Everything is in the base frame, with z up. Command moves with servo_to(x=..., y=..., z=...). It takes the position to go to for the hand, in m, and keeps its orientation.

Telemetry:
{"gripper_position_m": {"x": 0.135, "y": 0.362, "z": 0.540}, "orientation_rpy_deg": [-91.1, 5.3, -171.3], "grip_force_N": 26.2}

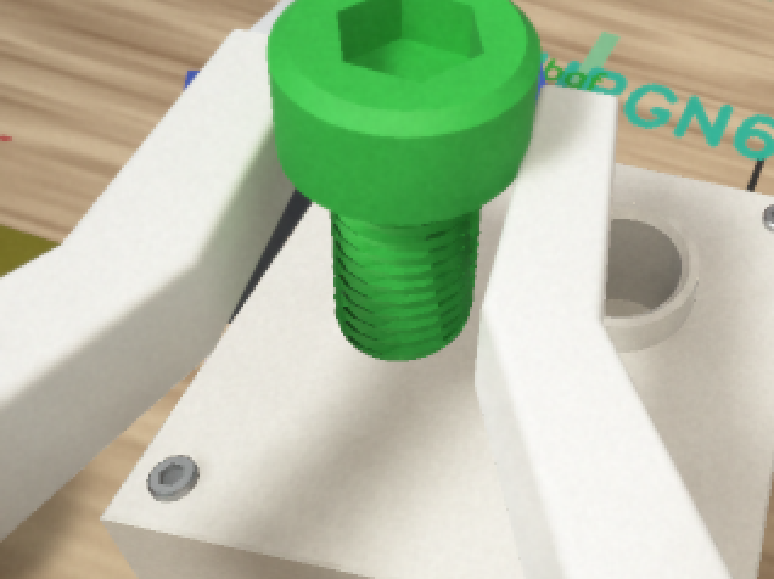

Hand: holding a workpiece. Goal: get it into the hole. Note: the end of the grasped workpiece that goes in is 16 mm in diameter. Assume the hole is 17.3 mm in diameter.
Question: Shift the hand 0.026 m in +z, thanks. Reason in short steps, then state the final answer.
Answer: Now at {"x": 0.135, "y": 0.362, "z": 0.540}
Move by {"x": 0.000, "y": 0.000, "z": 0.026}
x: 0.135 + 0.000 = 0.135
y: 0.362 + 0.000 = 0.362
z: 0.540 + 0.026 = 0.566
Answer: servo_to(x=0.135, y=0.362, z=0.566)

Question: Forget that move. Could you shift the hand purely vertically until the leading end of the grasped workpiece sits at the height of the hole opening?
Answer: servo_to(x=0.135, y=0.362, z=0.532)
